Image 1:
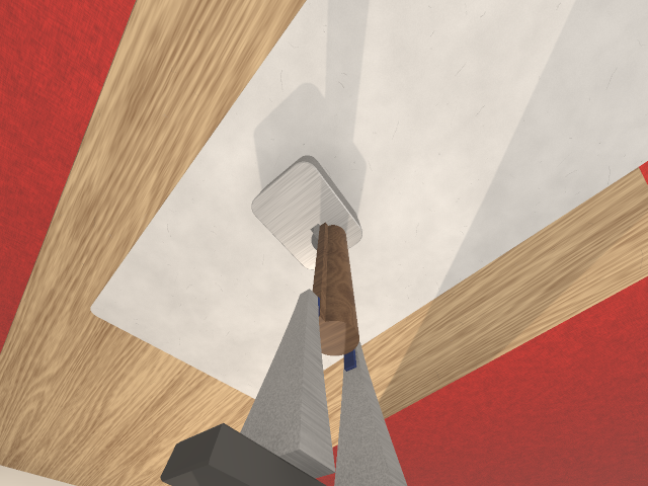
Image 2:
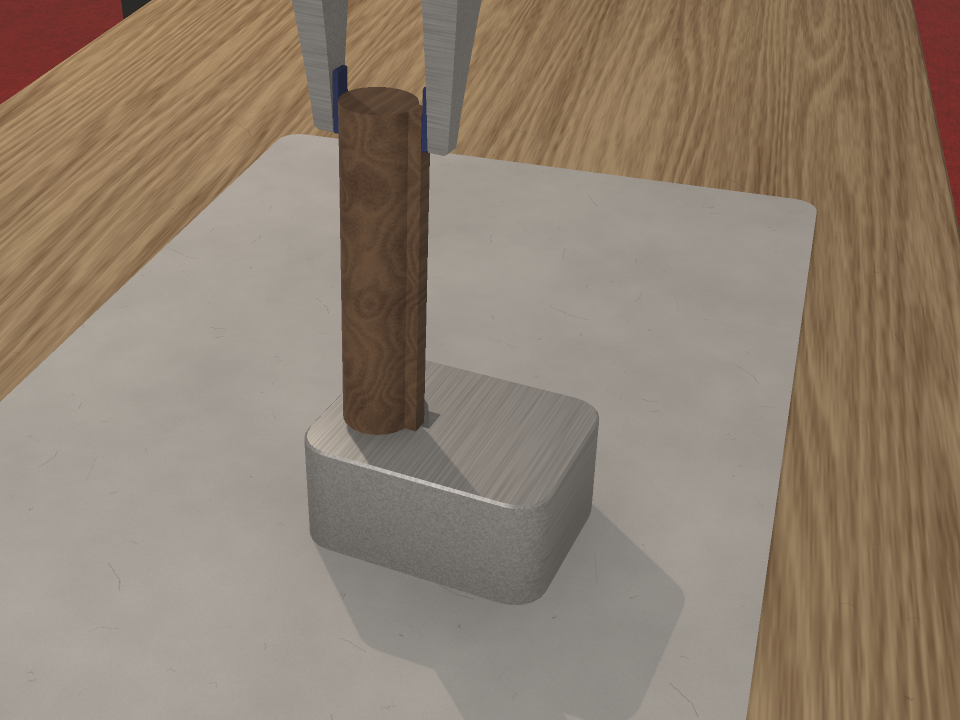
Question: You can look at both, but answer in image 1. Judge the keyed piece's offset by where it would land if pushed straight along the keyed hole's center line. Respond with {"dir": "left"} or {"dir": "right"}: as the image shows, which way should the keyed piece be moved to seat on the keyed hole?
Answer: {"dir": "left"}
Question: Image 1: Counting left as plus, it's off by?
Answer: -6 mm
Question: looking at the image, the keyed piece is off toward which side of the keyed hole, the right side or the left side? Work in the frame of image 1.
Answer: the right side
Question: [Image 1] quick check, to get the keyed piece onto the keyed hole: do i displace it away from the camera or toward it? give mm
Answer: away from the camera, 4 mm
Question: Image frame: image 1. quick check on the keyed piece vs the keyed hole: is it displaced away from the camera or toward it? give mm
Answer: toward the camera, 4 mm
